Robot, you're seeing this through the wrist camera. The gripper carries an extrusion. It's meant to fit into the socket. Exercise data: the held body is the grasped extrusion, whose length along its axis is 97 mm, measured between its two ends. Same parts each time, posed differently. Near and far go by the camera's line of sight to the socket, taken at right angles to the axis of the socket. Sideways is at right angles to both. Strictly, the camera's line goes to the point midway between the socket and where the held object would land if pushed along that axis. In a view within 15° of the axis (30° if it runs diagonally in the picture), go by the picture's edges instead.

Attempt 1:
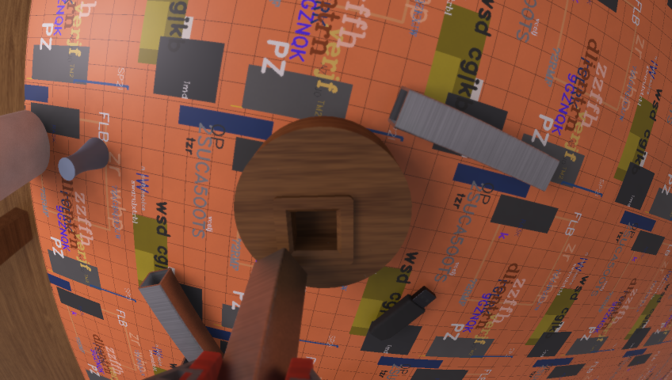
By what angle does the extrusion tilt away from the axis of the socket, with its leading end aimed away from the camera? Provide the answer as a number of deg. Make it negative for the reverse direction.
-4
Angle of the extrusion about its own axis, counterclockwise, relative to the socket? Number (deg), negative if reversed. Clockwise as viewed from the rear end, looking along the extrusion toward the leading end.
31
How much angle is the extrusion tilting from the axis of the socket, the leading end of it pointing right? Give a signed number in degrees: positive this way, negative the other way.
1
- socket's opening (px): x=314, y=233

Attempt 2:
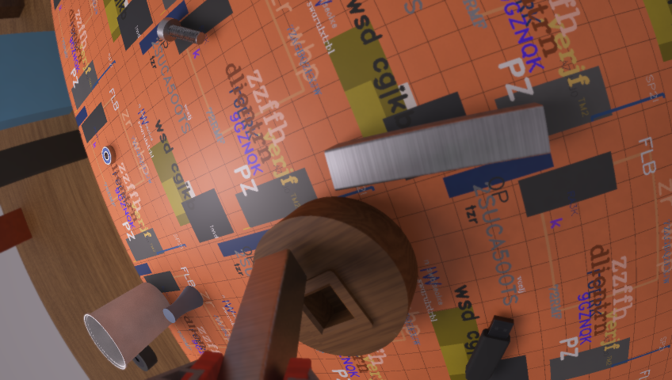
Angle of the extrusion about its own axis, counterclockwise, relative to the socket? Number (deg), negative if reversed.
-15
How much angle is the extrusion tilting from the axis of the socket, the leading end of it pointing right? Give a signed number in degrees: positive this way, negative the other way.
-21
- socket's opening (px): x=325, y=310

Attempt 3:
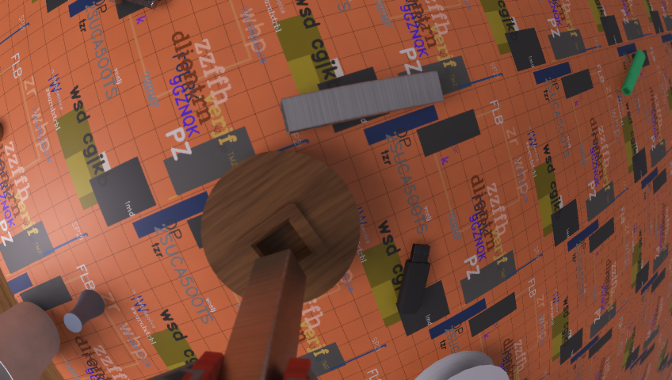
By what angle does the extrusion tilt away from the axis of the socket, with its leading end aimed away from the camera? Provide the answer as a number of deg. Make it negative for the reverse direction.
-17
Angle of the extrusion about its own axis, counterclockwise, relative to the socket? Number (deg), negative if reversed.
-10
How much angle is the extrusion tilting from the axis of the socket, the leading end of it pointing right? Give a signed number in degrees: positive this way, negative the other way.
16
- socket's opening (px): x=284, y=250

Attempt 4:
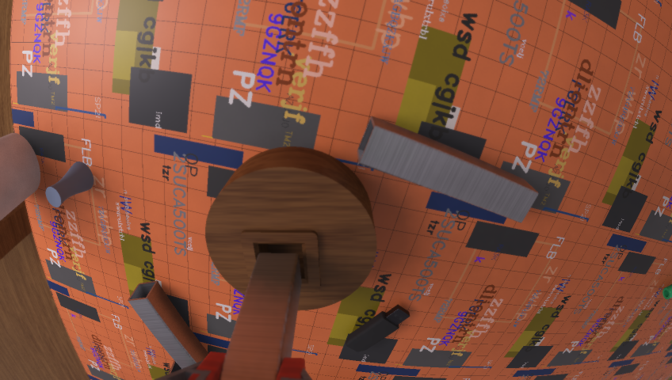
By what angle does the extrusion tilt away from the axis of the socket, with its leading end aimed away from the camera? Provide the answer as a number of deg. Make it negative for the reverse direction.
0
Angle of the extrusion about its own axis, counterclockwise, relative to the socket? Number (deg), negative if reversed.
0
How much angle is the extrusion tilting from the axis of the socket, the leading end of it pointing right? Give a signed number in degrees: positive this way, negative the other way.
0
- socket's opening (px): x=281, y=264

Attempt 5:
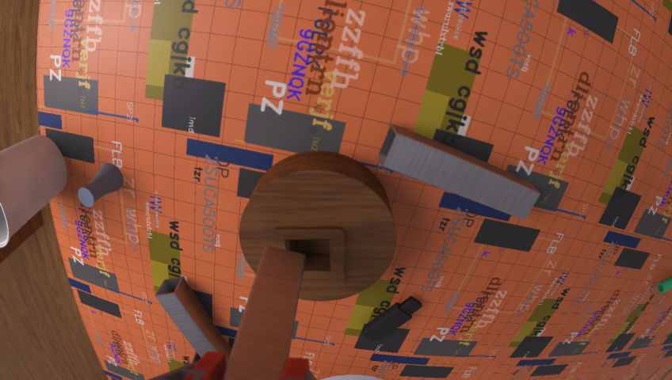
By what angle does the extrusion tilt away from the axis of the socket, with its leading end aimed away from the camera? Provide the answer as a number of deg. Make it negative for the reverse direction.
-3
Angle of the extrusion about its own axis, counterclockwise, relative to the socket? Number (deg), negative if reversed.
-15
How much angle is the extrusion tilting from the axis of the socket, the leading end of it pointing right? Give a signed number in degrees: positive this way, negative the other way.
1
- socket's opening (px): x=309, y=258

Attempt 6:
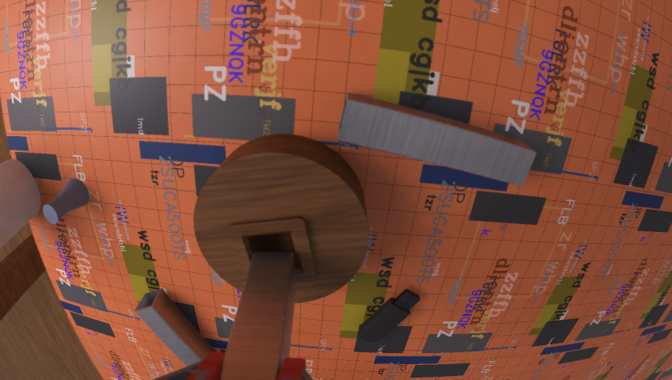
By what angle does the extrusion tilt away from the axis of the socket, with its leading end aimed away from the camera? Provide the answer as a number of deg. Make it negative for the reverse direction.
0
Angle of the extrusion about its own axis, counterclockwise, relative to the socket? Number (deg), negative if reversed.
-7
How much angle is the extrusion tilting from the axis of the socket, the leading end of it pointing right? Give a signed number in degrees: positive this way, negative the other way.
-2
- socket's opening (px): x=273, y=255
